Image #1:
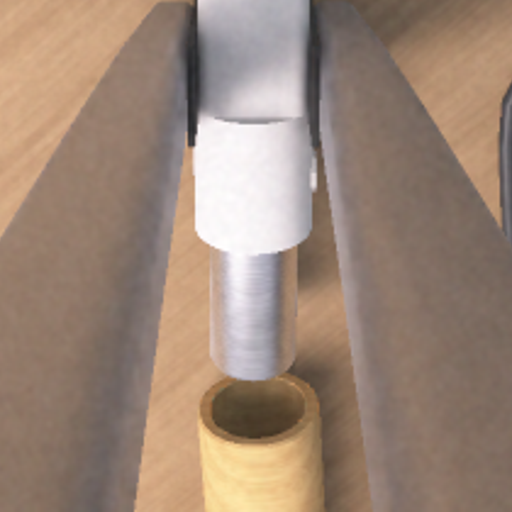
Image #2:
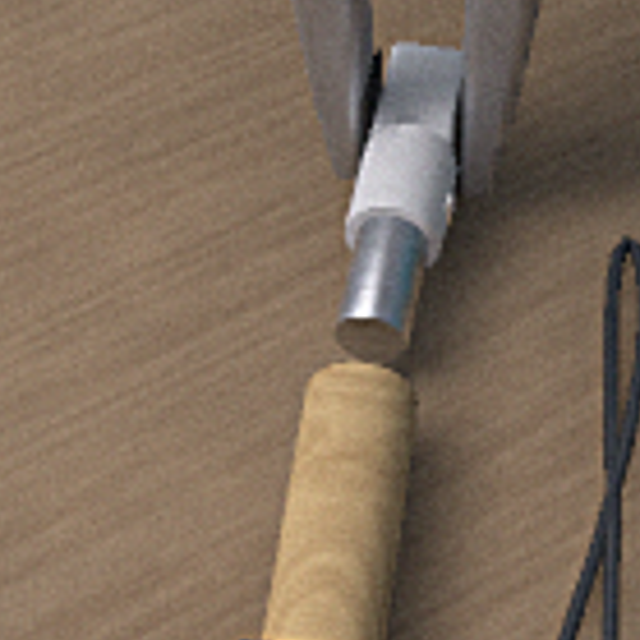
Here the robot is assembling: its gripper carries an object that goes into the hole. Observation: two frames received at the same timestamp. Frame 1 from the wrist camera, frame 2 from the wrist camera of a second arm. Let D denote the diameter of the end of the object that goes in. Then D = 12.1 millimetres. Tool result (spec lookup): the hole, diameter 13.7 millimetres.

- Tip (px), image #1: [253, 355]
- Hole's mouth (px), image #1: [258, 405]
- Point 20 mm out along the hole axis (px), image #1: [249, 282]
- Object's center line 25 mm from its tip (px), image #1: [253, 194]
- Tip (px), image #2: [369, 339]
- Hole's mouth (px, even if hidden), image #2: [362, 395]
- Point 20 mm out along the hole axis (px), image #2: [378, 296]
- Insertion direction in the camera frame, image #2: [-0.12, 0.88, -0.47]
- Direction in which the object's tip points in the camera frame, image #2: [-0.17, 0.87, -0.46]
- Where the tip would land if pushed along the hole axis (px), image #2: [361, 388]
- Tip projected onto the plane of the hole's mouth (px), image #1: [257, 414]
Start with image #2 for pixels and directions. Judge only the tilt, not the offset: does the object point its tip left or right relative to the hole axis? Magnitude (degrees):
Left, 3°
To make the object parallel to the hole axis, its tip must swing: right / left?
Right
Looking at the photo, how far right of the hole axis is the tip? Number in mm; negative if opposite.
-0.3
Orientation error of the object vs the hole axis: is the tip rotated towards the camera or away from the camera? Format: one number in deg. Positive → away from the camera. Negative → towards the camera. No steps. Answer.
0
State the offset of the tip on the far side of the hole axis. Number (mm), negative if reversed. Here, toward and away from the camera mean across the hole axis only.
-1.9
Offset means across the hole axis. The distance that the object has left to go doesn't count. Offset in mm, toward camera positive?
1.9 mm
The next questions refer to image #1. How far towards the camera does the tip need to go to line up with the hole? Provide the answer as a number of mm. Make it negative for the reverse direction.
-1.9
